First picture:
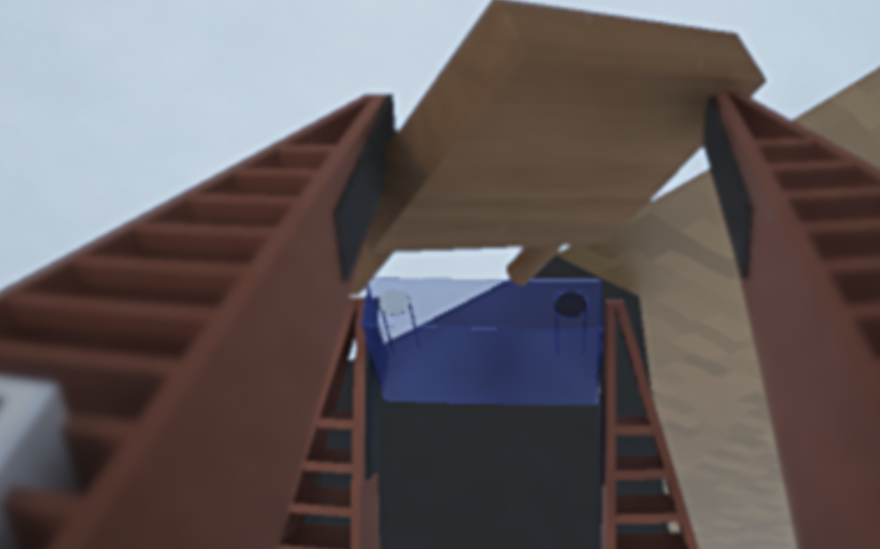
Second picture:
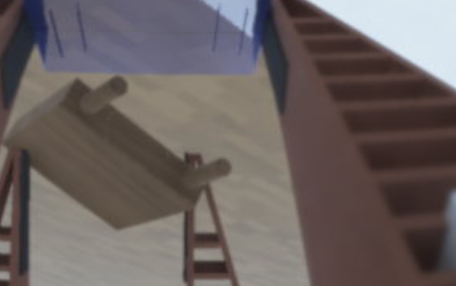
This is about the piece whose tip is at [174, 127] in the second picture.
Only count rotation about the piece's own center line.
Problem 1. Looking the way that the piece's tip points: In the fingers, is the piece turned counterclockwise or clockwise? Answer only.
Counterclockwise

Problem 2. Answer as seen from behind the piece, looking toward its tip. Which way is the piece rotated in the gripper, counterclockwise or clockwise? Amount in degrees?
27° counterclockwise

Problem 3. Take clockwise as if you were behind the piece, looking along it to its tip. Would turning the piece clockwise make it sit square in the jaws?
Yes

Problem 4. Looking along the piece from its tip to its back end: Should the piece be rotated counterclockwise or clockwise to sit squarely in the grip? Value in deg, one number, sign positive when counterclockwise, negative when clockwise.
27

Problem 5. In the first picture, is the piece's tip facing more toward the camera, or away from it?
Away
